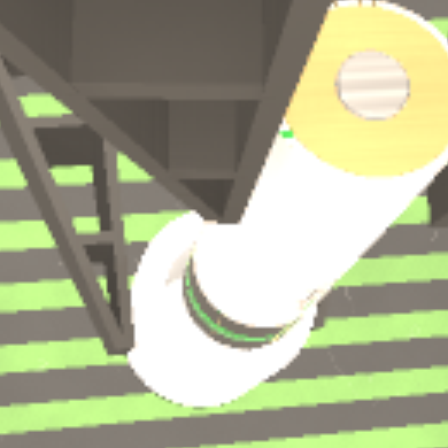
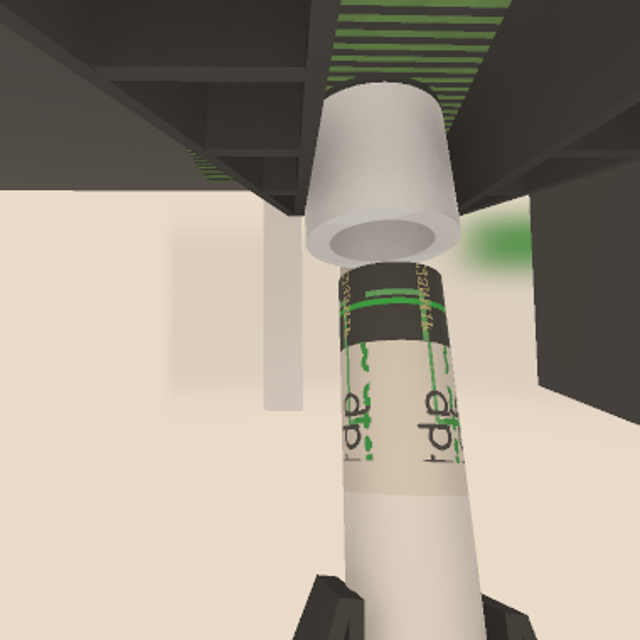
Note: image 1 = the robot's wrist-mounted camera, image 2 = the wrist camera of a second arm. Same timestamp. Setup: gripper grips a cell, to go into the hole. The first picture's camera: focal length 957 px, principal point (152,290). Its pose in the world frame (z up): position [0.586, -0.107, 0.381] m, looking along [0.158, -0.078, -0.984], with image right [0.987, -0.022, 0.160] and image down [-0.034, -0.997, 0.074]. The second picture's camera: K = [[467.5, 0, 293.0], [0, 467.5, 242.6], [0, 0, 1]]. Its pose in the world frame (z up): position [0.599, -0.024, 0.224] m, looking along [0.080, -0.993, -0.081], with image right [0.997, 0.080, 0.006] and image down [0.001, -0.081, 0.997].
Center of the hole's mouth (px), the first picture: (226,293)
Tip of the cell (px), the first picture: (243,289)
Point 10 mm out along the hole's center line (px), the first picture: (238,279)
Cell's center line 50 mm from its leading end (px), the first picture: (319,170)
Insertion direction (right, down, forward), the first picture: [-0.12, 0.25, 0.96]
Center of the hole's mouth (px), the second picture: (381,242)
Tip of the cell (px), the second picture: (389,280)
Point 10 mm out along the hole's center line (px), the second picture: (385,287)
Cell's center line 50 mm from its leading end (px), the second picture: (409,568)
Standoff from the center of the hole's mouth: 7.9 mm
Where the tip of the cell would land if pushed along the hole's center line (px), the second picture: (385,245)
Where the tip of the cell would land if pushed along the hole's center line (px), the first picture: (234,300)
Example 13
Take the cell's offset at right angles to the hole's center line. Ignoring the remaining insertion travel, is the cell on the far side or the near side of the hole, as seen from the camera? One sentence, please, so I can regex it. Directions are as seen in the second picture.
It is on the far side.
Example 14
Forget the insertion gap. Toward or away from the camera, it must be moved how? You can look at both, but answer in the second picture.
Toward the camera
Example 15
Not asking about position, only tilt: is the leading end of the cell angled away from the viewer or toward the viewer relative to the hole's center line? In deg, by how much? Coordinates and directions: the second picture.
Away, 2°
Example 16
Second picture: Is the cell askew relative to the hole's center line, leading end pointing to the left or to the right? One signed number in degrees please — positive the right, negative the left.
1
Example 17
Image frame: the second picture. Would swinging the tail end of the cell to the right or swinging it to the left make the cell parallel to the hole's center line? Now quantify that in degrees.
Right, 1°
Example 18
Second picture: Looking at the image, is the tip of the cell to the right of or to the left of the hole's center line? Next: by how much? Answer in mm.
Right, 0.9 mm
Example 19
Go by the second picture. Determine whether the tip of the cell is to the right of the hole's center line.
Yes
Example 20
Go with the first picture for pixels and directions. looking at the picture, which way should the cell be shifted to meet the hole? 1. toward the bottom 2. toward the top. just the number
2
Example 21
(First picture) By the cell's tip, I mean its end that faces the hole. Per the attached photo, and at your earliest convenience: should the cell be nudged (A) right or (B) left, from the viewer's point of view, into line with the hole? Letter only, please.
B
